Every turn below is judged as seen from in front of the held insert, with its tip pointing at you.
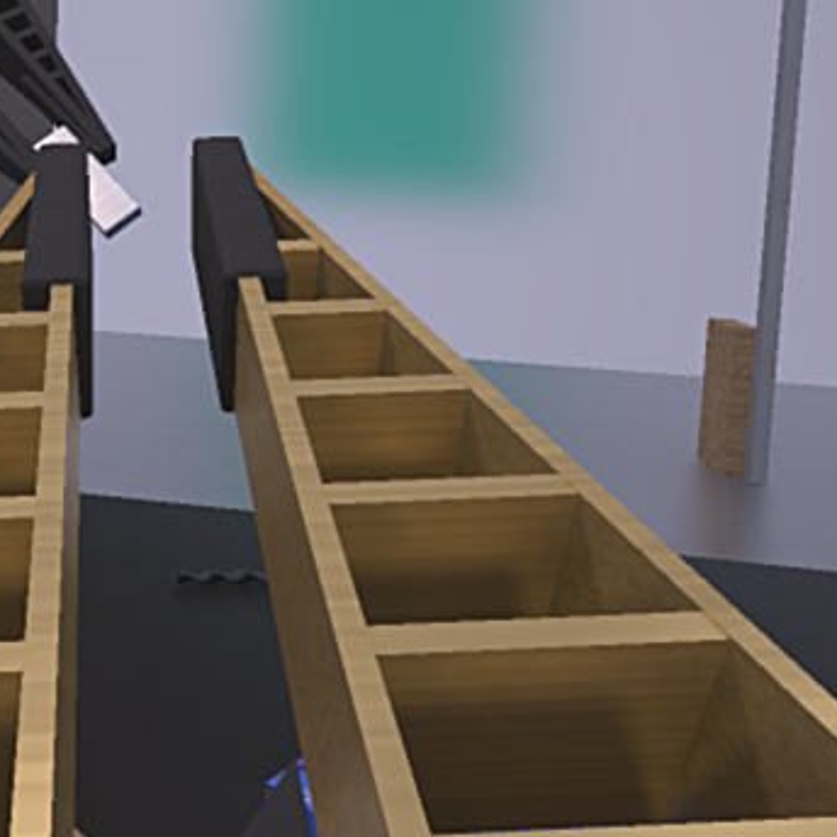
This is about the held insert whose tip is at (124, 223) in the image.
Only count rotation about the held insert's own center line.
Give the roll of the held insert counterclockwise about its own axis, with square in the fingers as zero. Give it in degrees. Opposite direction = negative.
+15
